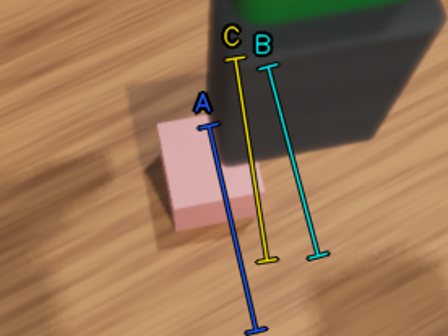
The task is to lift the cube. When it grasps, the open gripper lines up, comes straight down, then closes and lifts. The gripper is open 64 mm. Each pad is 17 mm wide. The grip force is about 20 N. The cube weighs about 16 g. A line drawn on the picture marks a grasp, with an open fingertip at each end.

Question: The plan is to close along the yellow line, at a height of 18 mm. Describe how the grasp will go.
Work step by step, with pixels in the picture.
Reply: Open fingertips: [235, 58] and [267, 260]
Way in: clear.
The fingers overlap it by 8 mm from their tips.
Width at the pads: 26 mm
Once gripped, the pads press on it head-on.
Weight: about 16 g
Center of mass: [209, 171], 10 mm horizontally from the middle of where it's gripped
The pads can hold that.
Answer: It's held firmly, and lifts cleanly.
